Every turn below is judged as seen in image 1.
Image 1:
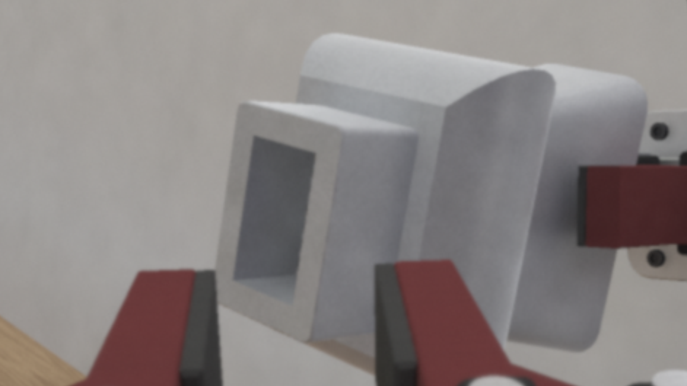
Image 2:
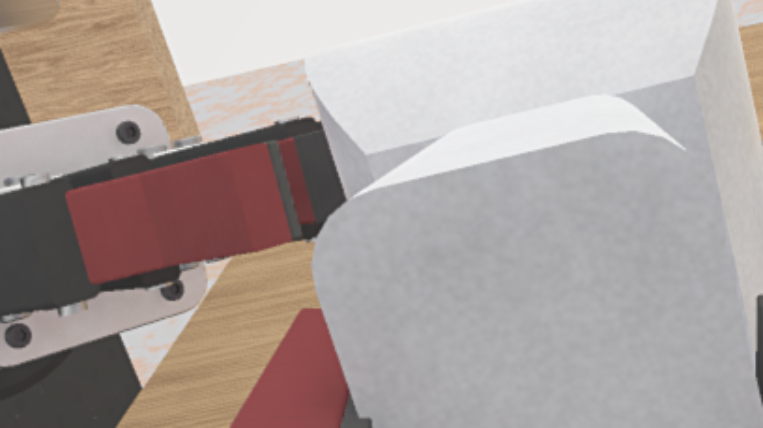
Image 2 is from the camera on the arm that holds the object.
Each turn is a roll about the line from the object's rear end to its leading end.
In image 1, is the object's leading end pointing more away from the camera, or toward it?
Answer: toward
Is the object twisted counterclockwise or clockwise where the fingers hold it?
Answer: clockwise
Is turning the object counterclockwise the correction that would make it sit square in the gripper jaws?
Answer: yes
